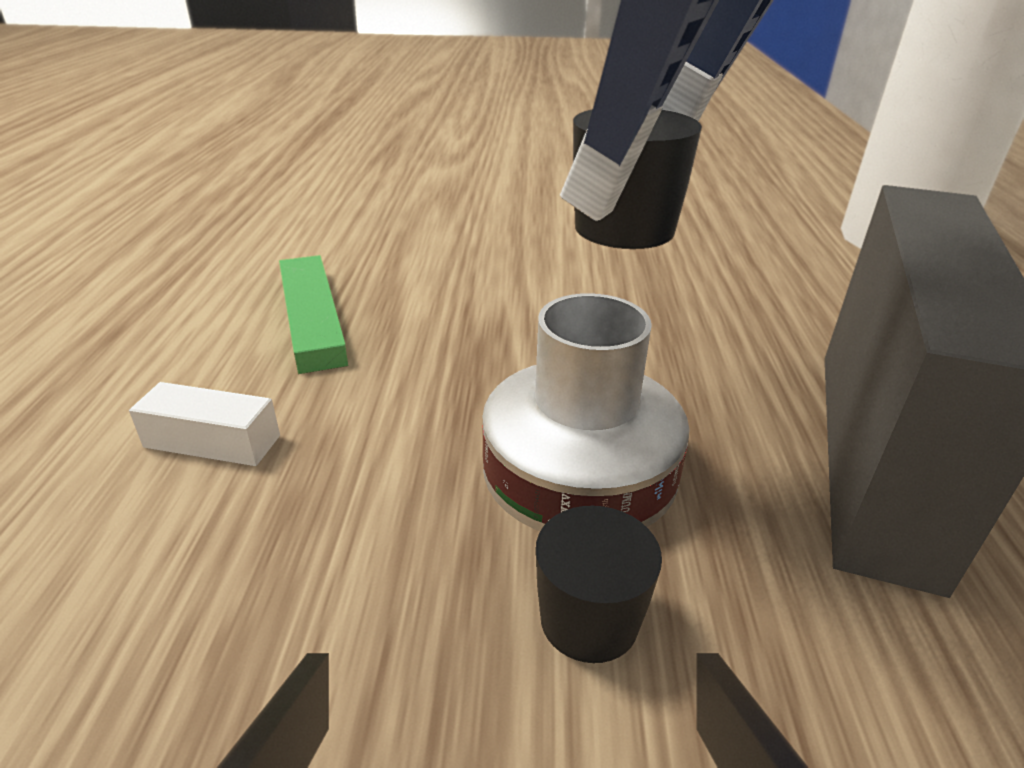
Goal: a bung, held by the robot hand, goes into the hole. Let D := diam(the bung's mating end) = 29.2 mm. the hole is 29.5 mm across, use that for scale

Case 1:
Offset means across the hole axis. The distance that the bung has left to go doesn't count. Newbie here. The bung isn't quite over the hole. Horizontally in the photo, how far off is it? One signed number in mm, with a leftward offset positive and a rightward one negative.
-5 mm
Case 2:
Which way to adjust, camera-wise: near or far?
Far.
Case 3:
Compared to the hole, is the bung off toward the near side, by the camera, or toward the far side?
Toward the near side, 1 mm.
